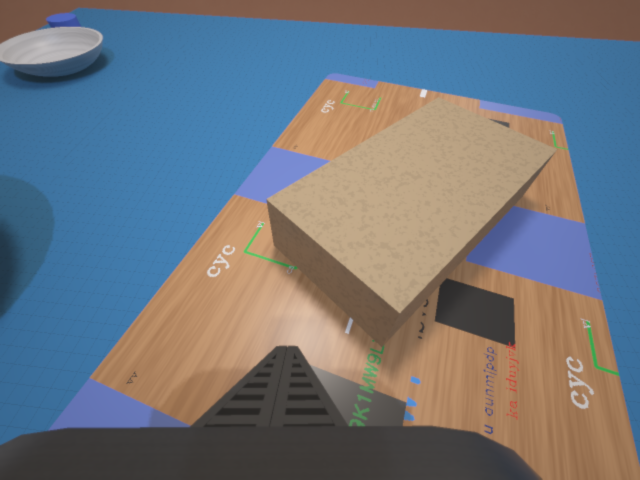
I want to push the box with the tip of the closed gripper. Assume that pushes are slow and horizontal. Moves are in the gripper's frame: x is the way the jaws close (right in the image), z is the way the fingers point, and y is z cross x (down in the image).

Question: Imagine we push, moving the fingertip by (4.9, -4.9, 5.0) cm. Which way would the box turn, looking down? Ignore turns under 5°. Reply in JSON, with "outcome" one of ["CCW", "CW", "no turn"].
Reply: {"outcome": "no turn"}

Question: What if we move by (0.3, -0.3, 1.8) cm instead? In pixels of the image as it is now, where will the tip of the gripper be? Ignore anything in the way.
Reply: (298, 339)

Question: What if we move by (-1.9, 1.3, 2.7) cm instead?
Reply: (253, 363)

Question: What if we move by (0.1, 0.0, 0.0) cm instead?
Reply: (289, 367)

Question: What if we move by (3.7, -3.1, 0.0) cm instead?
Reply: (384, 291)

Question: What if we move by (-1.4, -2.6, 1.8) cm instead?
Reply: (257, 289)

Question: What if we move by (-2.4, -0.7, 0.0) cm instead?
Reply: (225, 351)
